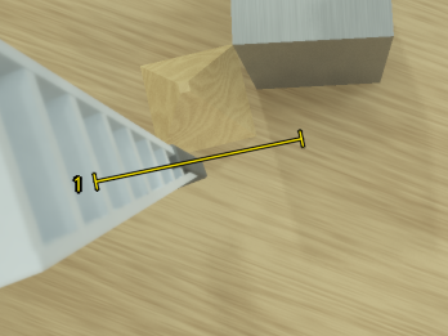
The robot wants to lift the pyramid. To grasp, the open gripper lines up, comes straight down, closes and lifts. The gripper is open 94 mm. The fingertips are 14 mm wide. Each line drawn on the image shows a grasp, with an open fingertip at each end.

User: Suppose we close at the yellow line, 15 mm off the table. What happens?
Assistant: The fingers miss it, and close on air.
